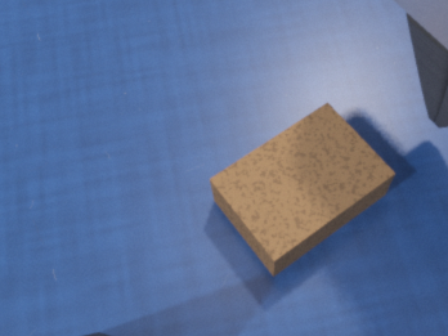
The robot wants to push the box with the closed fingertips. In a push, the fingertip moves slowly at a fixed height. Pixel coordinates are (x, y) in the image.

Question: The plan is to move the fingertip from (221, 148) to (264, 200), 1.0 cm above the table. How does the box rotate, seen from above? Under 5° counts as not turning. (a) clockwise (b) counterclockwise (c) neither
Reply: b

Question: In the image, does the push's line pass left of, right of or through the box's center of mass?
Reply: Left of it

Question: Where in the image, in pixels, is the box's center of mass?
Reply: (301, 187)
